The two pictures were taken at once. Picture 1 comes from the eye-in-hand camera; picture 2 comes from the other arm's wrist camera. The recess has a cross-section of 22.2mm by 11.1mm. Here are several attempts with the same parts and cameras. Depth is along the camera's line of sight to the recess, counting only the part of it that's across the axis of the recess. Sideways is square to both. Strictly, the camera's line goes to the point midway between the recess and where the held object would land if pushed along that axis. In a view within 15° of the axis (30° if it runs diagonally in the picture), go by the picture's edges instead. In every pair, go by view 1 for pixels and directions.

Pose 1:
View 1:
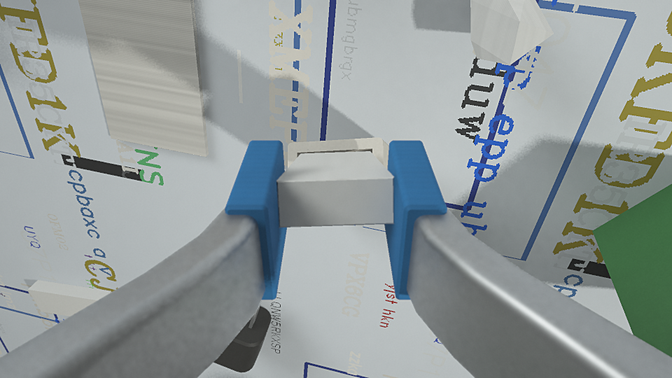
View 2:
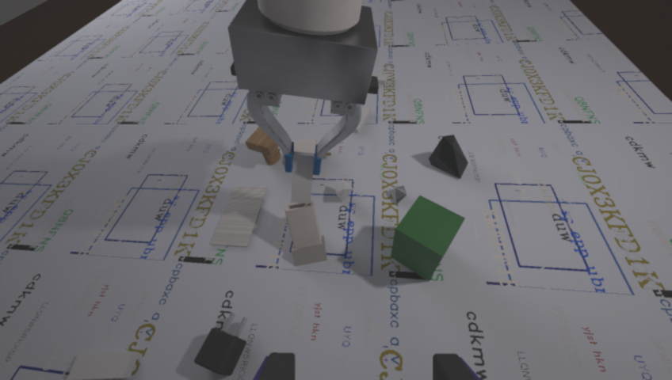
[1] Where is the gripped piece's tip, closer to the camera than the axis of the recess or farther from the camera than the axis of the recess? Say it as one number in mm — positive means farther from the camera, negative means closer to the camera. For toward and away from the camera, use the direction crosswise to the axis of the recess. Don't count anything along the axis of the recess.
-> -1.5
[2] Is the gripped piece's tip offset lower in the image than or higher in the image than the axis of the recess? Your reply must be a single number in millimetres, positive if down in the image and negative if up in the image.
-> -1.1
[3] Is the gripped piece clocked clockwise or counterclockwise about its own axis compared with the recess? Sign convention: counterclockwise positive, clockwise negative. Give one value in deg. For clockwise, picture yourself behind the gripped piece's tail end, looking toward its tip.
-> -1
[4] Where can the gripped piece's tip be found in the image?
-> [335, 166]
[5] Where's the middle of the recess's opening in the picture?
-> [334, 170]
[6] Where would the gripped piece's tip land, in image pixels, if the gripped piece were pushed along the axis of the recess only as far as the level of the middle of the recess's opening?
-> [340, 168]
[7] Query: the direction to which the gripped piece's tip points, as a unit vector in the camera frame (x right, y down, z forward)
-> [0.00, -0.17, 0.99]

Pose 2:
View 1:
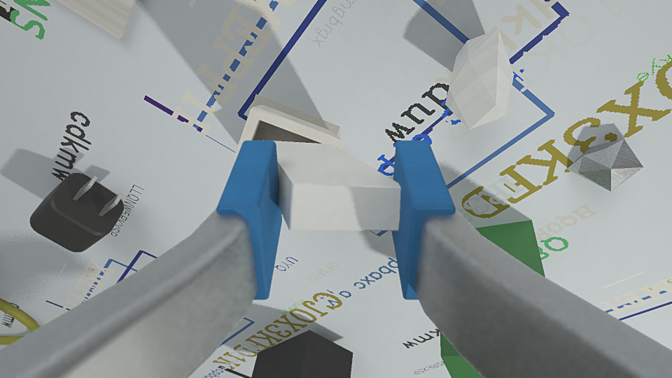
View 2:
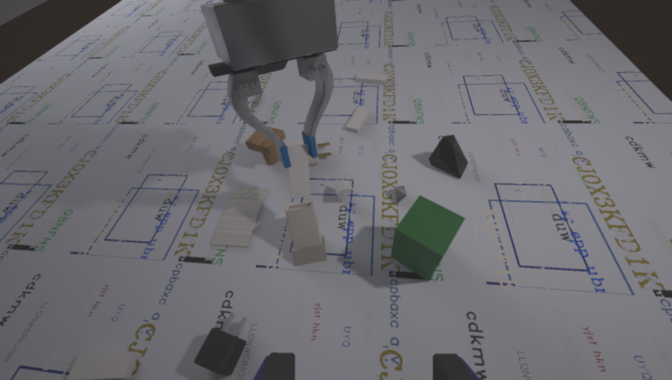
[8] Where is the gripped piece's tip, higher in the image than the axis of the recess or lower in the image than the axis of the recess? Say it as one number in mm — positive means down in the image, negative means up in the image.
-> 0.2
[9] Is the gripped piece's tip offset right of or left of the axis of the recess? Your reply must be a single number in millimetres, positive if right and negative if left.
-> 2.2
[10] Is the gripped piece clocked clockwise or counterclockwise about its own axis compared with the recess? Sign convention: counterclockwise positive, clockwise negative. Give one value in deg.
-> 16
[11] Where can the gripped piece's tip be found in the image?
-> [297, 156]
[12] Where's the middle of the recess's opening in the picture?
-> [289, 151]
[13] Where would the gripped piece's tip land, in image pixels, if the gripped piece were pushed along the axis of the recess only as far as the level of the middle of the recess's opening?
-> [296, 152]
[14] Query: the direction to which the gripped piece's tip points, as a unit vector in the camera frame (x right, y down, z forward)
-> [-0.24, -0.24, 0.94]

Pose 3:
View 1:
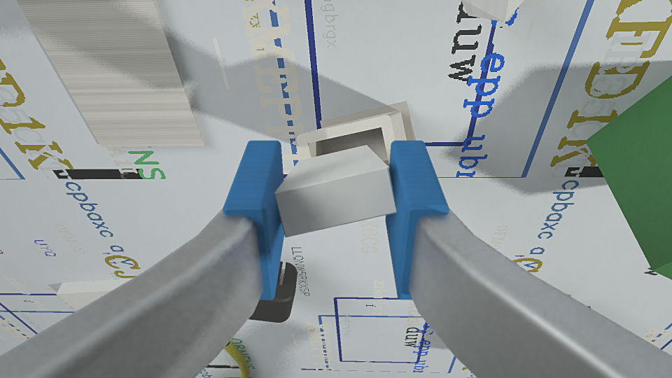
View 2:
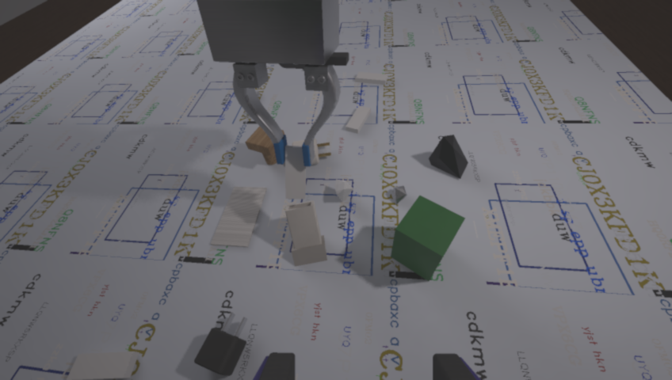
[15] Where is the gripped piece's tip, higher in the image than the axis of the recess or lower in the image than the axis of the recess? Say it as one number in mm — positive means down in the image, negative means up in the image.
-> 2.3
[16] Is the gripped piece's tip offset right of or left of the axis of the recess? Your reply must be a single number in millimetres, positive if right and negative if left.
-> -1.6
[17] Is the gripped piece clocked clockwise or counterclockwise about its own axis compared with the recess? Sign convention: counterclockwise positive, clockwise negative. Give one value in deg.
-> 0
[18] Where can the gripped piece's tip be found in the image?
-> [335, 166]
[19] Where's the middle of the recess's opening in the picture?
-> [348, 154]
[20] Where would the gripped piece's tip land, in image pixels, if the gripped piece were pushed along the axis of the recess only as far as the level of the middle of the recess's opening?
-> [342, 161]
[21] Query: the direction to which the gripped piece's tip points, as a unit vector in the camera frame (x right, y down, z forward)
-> [0.00, -0.17, 0.99]
